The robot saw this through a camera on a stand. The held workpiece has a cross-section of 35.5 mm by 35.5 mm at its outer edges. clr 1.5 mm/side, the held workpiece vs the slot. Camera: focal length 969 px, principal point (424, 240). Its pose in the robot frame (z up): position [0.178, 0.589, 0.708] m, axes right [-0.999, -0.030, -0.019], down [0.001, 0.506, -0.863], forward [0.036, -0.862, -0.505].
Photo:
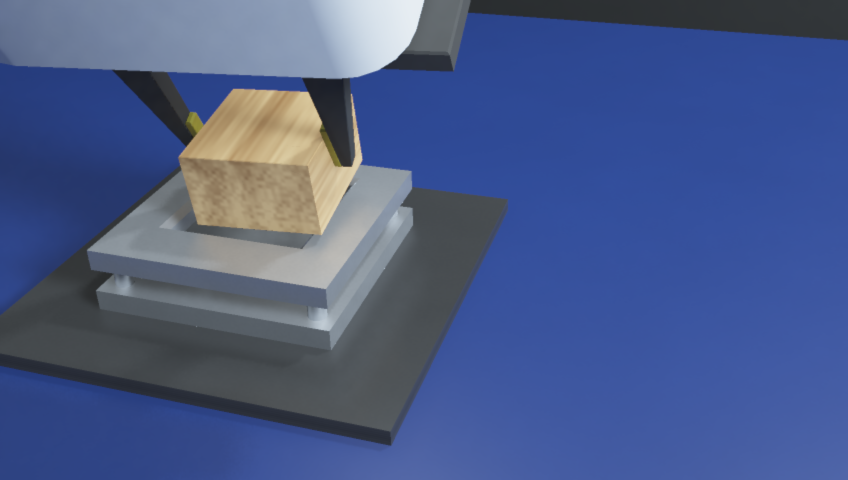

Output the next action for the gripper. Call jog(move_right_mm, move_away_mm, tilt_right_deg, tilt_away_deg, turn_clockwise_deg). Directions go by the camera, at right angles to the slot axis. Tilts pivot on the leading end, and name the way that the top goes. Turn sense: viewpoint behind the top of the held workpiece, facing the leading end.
jog(-5.6, 3.4, 6, 6, 3)

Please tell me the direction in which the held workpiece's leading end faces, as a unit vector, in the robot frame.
[-0.07, -0.13, -0.99]

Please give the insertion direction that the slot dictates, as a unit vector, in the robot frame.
[0.00, 0.00, -1.00]

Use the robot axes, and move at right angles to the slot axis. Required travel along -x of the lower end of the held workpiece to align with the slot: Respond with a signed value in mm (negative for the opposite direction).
-6

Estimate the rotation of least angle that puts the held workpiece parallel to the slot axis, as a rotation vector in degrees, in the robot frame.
[7, -4, 0]

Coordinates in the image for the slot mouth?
(263, 201)

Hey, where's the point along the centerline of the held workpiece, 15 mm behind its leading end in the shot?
(272, 145)

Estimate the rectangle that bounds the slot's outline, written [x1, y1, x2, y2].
[168, 165, 351, 244]

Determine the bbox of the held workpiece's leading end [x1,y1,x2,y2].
[198, 153, 362, 235]

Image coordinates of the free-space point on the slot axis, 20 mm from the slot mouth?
(256, 136)

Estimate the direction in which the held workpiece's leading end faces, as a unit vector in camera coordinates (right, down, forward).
[0.09, 0.79, 0.61]

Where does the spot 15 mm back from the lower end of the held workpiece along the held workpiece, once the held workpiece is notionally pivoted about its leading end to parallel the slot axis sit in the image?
(277, 142)

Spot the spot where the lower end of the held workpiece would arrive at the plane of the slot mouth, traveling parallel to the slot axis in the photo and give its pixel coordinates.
(284, 205)

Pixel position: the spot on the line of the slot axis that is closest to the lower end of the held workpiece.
(262, 188)
